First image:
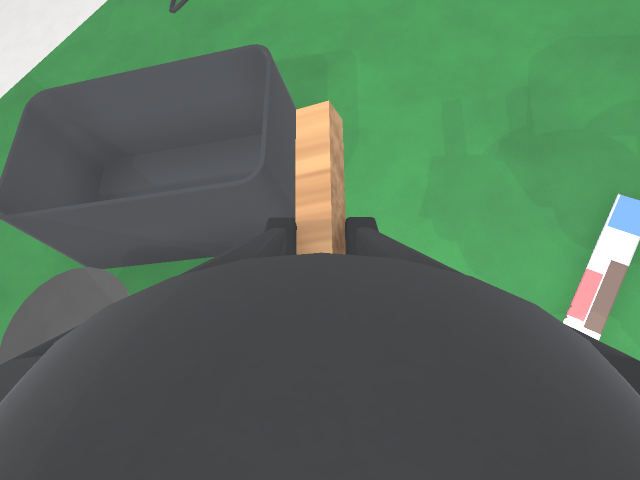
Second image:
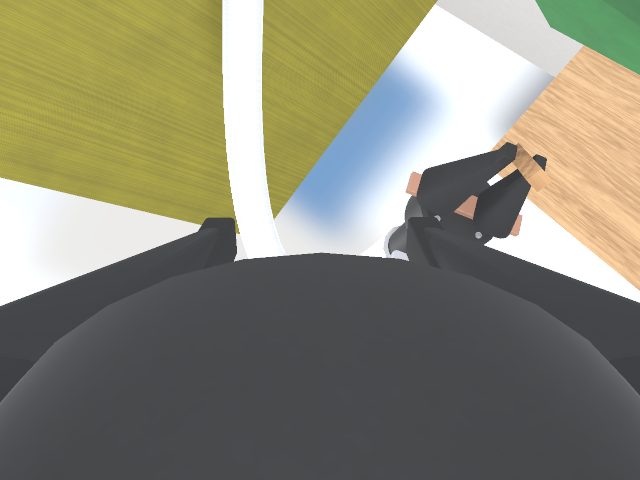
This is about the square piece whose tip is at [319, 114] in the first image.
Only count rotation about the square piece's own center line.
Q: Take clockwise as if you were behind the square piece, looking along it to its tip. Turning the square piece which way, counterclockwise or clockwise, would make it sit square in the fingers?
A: clockwise
